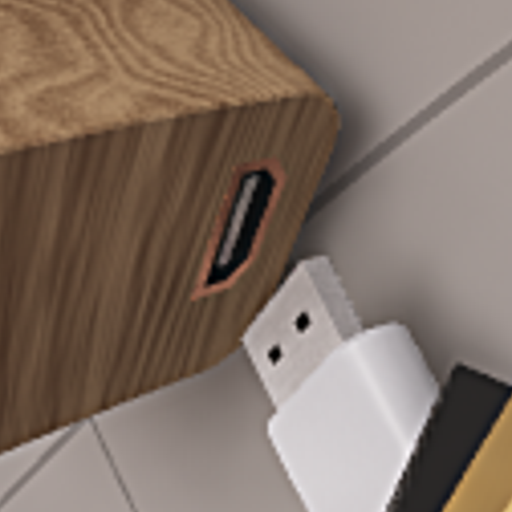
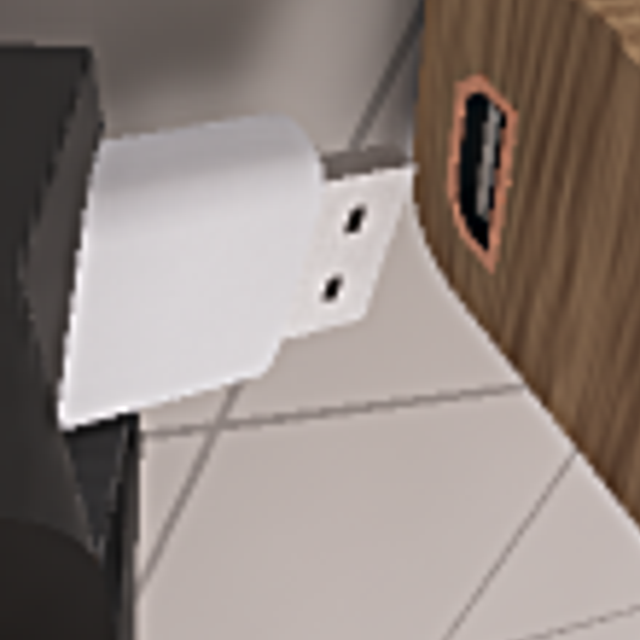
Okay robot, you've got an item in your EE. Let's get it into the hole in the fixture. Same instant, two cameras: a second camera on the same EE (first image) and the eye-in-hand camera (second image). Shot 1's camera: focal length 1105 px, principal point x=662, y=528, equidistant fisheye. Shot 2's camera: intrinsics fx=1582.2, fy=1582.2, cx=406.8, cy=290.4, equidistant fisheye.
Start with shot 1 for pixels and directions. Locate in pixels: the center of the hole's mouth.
x=241, y=227

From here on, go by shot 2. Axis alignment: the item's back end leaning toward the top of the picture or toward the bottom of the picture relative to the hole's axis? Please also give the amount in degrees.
Up, 7°

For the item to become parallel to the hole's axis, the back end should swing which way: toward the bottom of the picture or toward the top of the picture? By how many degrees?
Down, 7°

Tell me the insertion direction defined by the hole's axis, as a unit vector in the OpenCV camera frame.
[0.86, -0.35, 0.37]

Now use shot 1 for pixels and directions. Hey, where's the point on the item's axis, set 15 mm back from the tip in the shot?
x=360, y=433

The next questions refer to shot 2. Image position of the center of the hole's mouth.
x=478, y=167

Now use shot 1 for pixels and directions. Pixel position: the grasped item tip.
x=288, y=294

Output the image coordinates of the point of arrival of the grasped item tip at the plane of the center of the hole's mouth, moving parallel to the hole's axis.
x=230, y=230

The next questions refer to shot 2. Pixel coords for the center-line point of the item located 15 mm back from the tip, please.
x=195, y=264

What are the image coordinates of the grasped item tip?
x=373, y=224

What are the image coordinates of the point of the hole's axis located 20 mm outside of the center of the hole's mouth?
x=236, y=260

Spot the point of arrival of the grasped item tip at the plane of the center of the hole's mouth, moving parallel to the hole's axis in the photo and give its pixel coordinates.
x=488, y=179

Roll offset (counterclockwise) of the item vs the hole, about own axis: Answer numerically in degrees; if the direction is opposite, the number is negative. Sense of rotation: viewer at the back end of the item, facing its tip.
2

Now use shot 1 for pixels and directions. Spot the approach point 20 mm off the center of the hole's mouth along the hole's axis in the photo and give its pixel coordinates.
x=365, y=362

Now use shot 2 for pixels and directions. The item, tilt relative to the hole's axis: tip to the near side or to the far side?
Far side

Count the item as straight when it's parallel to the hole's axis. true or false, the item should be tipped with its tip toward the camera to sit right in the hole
true

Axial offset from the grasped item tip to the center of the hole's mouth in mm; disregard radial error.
9.8 mm
